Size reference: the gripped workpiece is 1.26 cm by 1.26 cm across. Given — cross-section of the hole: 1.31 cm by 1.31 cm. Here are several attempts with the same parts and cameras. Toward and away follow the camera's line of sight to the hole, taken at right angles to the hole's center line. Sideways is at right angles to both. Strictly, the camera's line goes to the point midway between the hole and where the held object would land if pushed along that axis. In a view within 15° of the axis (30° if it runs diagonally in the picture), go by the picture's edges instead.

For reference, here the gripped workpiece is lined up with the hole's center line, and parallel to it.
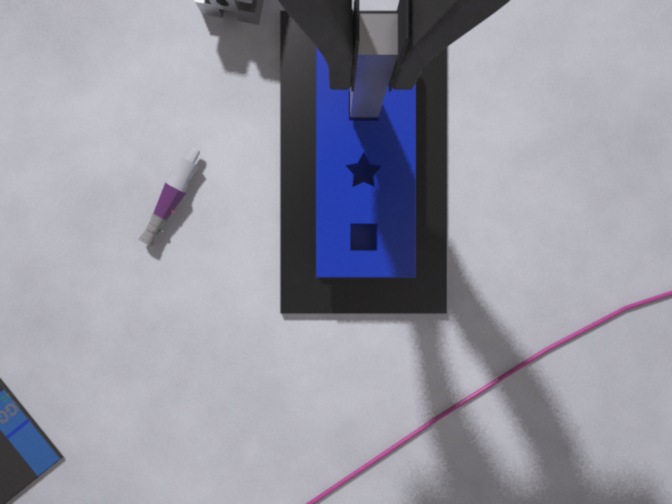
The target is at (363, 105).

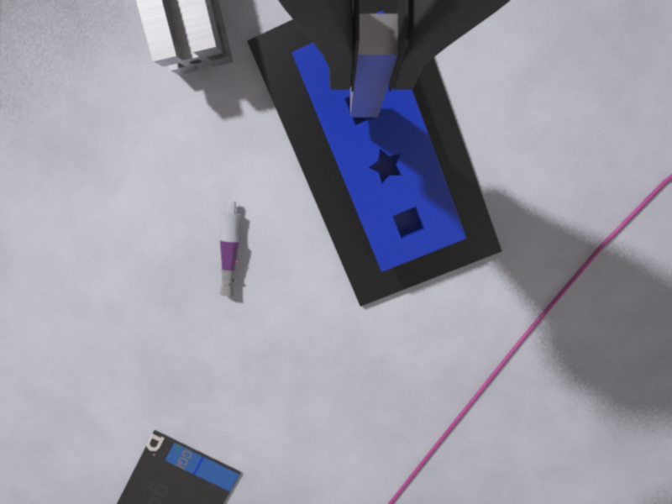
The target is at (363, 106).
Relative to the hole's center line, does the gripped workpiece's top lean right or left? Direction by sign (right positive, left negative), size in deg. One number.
+2
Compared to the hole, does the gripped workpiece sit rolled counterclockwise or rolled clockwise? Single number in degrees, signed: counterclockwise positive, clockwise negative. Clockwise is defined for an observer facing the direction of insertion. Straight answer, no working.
-23
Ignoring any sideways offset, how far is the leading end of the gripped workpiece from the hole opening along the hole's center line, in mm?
Unclear when looking along the axis: roughly 4 to 26 mm. A side view would help.

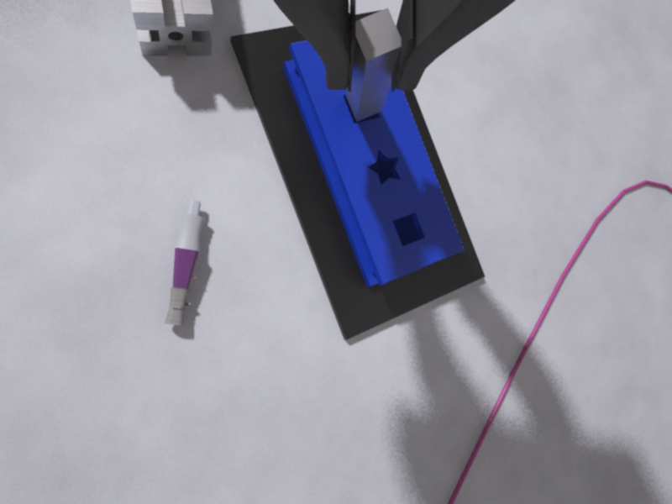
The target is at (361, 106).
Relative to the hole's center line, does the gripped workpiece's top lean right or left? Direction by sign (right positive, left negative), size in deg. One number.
-9
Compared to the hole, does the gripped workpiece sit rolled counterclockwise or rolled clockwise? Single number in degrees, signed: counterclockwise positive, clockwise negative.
+2
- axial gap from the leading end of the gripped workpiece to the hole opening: 2.9 mm

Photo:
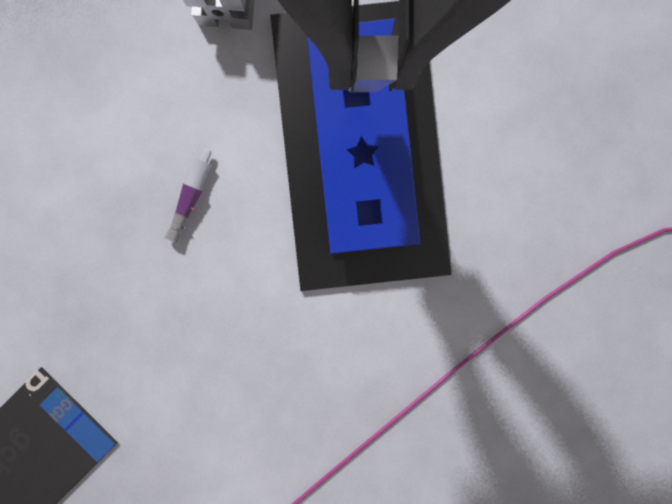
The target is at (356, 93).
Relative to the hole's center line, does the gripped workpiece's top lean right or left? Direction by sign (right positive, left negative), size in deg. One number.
+3
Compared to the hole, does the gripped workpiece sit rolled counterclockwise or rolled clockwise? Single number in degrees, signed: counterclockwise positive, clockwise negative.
-6
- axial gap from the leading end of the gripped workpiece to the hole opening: 24.2 mm

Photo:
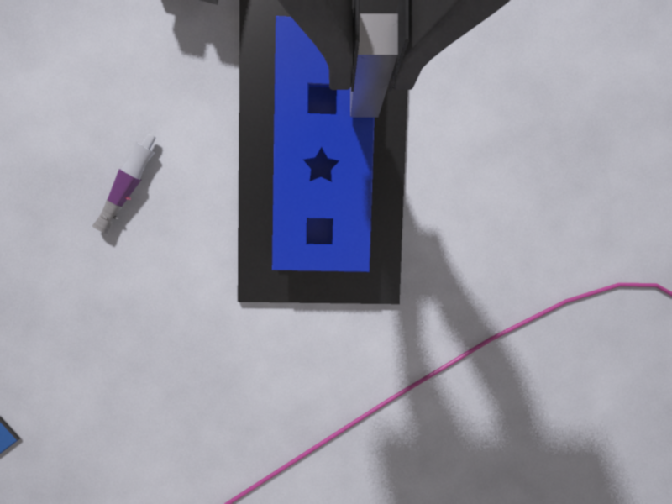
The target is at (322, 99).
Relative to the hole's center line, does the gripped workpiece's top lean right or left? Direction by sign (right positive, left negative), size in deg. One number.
-4
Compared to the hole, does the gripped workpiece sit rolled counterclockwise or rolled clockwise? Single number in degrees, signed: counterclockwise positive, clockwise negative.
+1
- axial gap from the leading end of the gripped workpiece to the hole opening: 2.8 mm

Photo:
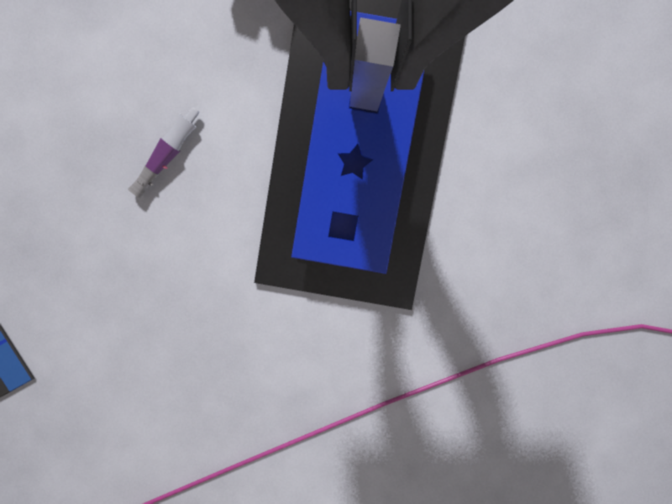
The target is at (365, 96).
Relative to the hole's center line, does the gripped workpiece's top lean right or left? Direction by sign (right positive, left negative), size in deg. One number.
0
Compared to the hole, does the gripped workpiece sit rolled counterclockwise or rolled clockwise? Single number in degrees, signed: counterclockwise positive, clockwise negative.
0
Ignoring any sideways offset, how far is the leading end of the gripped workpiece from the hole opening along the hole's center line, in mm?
Unclear when looking along the axis: roughly 0 to 17 mm. A side view would help.

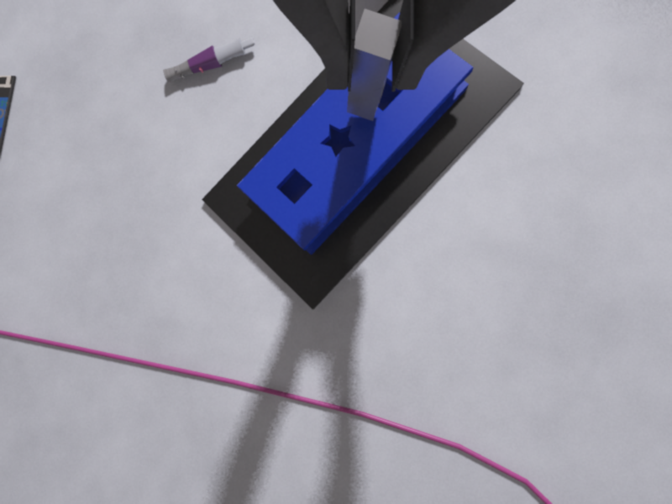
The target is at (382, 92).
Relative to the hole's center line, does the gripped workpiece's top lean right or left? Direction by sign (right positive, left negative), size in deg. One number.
+8
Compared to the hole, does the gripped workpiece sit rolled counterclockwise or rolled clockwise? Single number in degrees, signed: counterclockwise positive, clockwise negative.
+25
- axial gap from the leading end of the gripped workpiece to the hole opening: 7.6 mm

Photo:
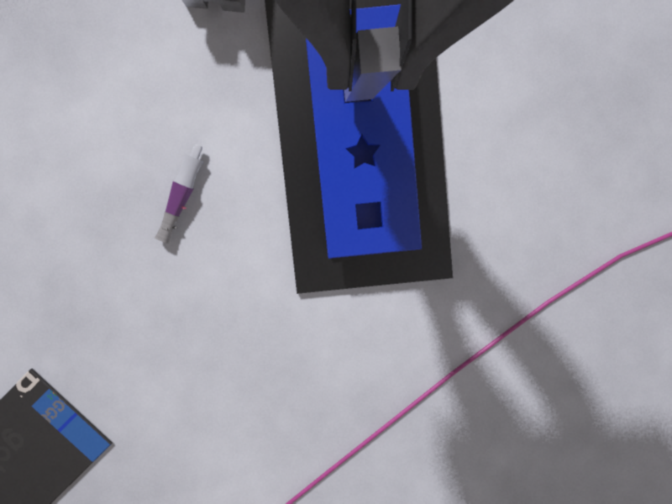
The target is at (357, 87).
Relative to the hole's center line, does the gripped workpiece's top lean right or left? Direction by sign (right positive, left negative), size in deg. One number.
+4
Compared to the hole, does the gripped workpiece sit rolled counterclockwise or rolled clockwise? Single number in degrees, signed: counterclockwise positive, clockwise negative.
0
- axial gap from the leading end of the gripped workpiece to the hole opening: 8.8 mm
